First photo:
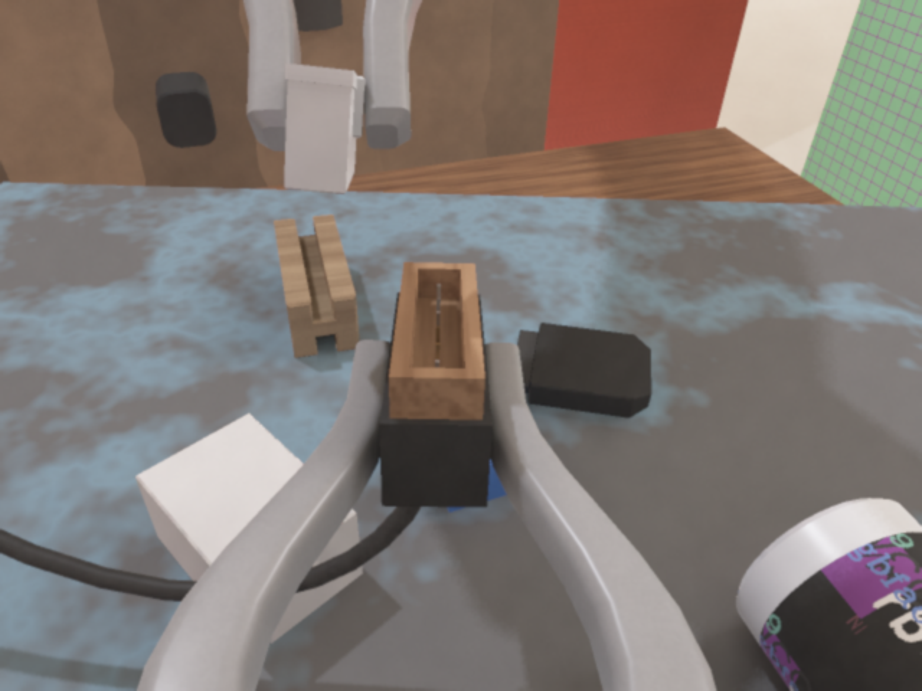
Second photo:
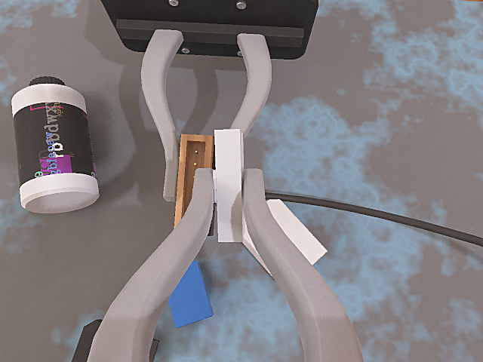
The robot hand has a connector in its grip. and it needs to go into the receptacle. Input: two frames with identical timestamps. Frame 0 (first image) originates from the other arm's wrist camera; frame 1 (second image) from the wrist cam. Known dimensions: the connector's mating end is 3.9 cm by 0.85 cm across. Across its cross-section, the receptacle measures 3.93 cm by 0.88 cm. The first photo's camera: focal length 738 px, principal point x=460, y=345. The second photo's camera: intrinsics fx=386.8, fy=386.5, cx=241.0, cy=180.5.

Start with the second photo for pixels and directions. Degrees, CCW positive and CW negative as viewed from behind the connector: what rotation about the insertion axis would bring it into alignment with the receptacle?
-4°
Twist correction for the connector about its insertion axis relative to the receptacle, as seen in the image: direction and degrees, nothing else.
clockwise 4°
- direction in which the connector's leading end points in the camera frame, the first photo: [-0.10, 0.95, 0.29]
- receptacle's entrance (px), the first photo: x=438, y=311
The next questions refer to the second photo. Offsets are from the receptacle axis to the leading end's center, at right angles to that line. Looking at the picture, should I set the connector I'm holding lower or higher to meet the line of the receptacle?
higher
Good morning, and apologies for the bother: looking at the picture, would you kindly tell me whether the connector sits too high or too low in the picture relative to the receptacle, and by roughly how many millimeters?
Too low, by 2.7 mm
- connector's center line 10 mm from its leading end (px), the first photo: x=327, y=117
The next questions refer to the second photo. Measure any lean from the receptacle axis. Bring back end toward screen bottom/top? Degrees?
Toward screen top, 12°
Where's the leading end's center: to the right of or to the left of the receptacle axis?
right
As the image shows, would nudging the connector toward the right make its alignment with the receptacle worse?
Yes
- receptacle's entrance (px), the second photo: x=193, y=182
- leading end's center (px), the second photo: x=233, y=182
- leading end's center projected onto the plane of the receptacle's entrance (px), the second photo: x=235, y=188
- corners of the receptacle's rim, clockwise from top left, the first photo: x=417, y=268, x=460, y=269, x=465, y=368, x=409, y=367
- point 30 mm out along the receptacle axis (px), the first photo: x=441, y=144
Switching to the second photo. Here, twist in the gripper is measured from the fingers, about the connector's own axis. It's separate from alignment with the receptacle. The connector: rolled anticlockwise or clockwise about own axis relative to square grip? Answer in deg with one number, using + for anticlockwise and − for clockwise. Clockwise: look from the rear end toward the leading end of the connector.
2
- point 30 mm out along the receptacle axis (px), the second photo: x=183, y=173
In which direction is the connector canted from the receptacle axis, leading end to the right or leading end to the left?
right
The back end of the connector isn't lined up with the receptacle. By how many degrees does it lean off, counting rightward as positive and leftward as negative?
-5°
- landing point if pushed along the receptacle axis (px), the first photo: x=331, y=305
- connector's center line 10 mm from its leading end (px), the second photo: x=230, y=184
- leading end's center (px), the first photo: x=324, y=180
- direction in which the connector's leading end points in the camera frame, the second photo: [0.09, -0.08, 0.99]
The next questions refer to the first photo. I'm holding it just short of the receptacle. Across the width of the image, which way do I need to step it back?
To the right.
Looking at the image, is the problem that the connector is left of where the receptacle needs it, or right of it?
It's left of it.
